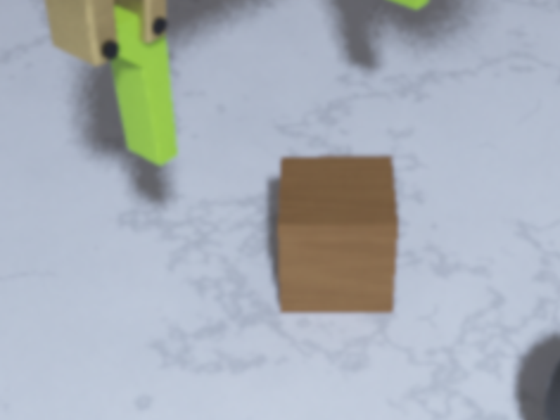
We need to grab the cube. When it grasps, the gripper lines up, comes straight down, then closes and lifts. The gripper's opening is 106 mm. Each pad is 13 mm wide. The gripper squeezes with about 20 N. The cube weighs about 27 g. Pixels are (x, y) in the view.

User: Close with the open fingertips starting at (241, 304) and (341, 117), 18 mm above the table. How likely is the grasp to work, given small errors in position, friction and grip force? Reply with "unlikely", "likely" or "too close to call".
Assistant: too close to call
